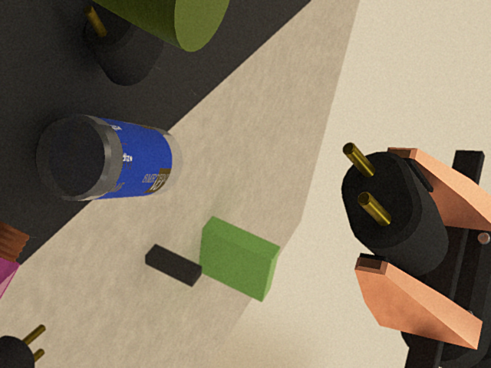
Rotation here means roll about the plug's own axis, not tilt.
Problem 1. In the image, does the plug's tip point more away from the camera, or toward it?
Toward
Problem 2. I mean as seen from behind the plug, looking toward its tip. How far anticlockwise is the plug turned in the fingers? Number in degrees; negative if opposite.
-31
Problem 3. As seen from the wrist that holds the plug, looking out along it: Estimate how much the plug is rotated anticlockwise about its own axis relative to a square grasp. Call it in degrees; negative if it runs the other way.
-31
